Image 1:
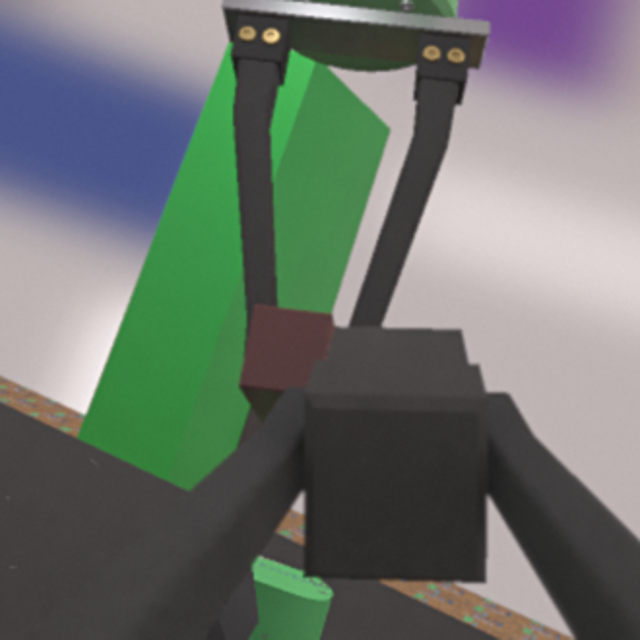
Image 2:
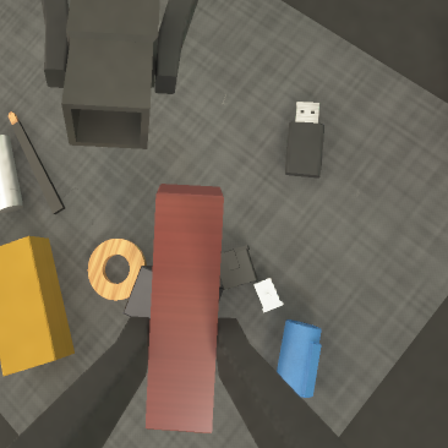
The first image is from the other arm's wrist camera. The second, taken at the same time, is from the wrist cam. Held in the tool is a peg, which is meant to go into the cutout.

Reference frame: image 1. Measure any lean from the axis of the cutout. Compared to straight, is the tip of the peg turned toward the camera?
Yes

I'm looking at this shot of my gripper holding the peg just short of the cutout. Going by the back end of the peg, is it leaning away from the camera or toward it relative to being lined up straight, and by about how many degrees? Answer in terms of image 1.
Away from the camera, 31°

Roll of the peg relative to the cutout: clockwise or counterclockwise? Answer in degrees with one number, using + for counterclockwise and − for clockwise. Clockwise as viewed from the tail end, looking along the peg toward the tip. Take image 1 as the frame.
5

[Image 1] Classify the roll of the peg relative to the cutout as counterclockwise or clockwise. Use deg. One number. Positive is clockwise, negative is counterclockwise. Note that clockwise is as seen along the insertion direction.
-5

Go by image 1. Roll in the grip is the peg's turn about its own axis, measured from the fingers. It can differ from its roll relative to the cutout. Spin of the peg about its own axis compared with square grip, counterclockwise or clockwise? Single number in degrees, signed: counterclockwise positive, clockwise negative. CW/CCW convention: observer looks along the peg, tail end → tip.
1
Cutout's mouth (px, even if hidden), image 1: (398, 391)
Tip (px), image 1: (286, 348)
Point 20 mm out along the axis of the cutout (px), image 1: (399, 359)
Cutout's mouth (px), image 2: (107, 128)
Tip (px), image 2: (190, 189)
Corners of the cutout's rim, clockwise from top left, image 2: (70, 108), (141, 112), (139, 145), (76, 142)
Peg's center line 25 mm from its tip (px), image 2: (186, 271)
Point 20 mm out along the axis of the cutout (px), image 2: (102, 185)
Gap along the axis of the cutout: 20.6 mm
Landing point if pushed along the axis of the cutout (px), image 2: (190, 129)
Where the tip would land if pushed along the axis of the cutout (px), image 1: (272, 379)

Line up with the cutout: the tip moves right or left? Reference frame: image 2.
Left

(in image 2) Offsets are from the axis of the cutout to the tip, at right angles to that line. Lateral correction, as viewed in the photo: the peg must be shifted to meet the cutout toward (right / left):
Left
